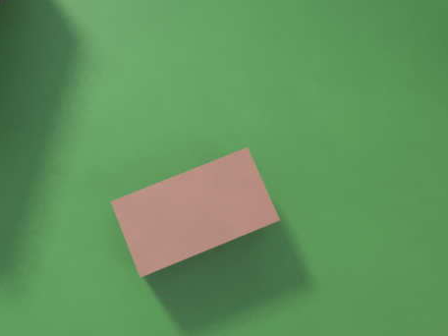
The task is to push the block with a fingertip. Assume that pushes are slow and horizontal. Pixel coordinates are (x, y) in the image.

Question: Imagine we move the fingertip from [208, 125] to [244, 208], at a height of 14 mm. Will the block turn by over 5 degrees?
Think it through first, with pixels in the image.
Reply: In the image, it goes mostly down.
The center of mass is at [192, 213].
The push's line passes right of the center of mass.
Pushing down, right of the center of mass, turns it clockwise.
Answer: Yes
